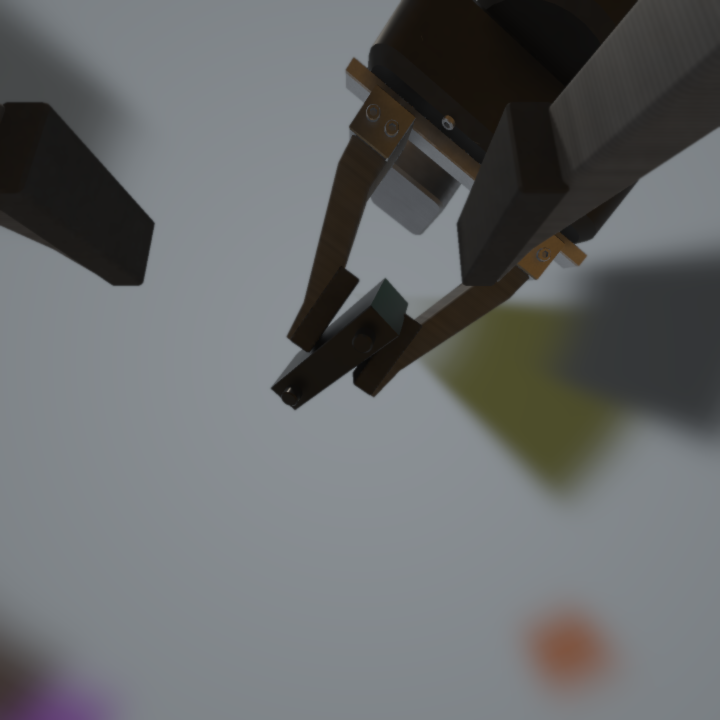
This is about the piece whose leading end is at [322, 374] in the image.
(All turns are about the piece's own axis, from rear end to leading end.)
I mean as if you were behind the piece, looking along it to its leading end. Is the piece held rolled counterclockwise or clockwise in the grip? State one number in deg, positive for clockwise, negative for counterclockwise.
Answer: -11.9
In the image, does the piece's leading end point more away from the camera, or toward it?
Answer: Toward
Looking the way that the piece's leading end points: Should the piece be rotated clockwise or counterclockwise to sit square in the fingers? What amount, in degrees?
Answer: Clockwise, 11.9 degrees
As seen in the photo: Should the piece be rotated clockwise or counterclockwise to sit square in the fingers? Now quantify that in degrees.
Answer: Counterclockwise, 11.9 degrees
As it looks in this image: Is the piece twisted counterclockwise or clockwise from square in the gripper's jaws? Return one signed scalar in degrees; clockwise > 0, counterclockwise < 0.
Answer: 11.9
